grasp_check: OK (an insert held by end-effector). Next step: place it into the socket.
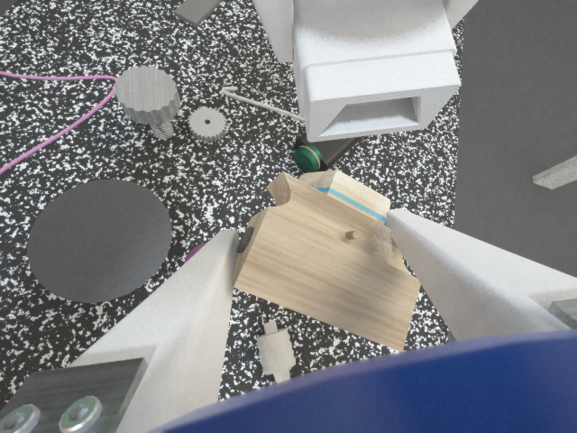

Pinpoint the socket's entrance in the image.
(375, 116)
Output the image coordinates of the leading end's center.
(352, 189)
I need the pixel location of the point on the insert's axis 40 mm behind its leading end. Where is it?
(316, 291)
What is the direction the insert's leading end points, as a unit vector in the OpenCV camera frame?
[0.37, -0.90, 0.24]
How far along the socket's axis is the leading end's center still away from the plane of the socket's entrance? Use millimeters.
24 mm
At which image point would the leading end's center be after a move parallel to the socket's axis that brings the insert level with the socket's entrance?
(342, 134)
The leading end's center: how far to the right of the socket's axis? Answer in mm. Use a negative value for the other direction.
-13
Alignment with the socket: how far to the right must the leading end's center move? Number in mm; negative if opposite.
13
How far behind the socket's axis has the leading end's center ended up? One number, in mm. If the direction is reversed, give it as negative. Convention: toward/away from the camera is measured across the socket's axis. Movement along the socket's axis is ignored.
6
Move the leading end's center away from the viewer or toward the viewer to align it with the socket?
toward
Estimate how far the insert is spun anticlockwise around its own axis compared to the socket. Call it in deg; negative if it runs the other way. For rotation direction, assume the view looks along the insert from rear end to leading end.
-21
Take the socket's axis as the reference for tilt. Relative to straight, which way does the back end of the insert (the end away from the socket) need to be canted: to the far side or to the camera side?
Far side
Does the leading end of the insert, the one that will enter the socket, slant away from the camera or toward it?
away
